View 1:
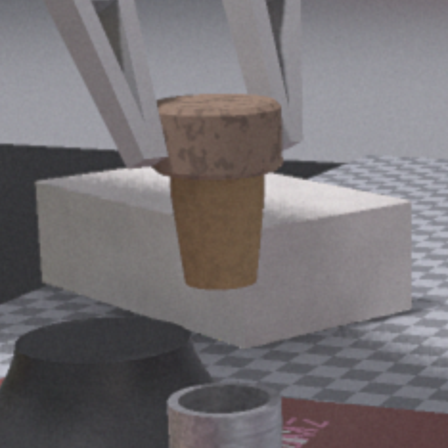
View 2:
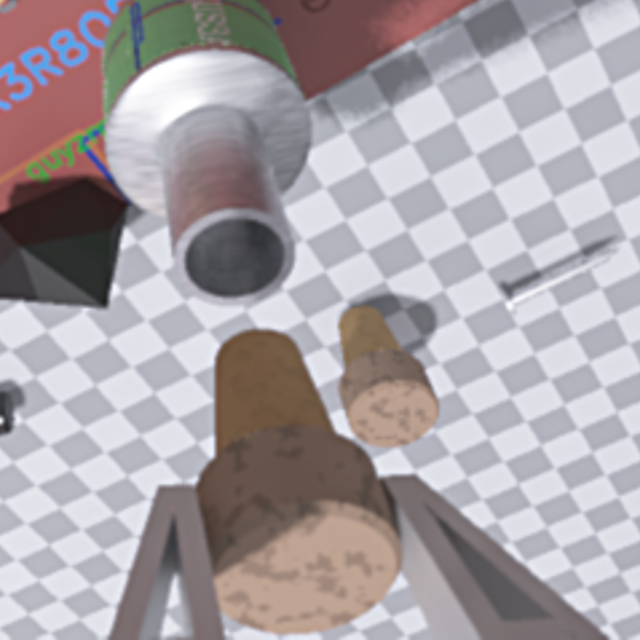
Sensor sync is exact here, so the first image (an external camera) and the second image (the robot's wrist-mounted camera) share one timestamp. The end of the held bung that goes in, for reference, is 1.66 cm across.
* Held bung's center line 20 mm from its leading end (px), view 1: x=217, y=171
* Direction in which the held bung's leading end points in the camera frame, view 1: [0.00, 0.96, 0.27]
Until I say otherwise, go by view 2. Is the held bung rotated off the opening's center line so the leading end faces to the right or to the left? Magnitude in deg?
0°
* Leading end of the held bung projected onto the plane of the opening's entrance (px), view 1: x=225, y=399
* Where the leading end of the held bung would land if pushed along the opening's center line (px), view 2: x=235, y=259
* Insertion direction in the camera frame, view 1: [0.01, 0.96, 0.27]
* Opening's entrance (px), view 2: x=234, y=258
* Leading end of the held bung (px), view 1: x=221, y=281
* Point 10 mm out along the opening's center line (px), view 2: x=243, y=301
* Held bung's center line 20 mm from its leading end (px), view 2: x=283, y=482
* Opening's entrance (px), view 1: x=224, y=399
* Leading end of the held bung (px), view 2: x=257, y=361
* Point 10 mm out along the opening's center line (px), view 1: x=222, y=346
